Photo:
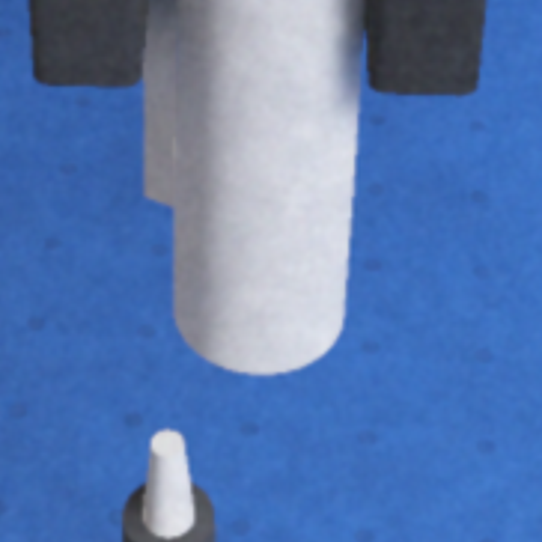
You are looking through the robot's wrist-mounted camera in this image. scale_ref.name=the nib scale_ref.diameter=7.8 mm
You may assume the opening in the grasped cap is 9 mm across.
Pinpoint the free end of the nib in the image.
(167, 443)
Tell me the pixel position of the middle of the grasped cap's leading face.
(258, 312)
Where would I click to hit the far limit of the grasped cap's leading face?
(257, 252)
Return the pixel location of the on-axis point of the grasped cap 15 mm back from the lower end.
(264, 155)
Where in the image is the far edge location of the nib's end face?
(167, 430)
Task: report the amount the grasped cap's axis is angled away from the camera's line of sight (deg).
43.9
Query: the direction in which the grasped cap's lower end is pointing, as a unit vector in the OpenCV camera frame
[-0.01, 0.83, 0.56]
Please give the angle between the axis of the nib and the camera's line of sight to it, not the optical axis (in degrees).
38.9
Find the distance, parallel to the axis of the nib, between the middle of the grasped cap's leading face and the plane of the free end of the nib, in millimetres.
9 mm
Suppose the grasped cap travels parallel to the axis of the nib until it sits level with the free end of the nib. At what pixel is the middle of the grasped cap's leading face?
(256, 399)
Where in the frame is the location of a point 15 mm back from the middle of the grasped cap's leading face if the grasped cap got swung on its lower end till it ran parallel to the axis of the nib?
(262, 158)
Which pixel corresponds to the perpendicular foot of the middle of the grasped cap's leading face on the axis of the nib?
(166, 356)
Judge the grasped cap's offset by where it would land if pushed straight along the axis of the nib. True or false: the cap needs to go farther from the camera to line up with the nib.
False
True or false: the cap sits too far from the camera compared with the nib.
True
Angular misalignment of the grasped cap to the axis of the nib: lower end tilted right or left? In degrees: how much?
0.6 degrees left
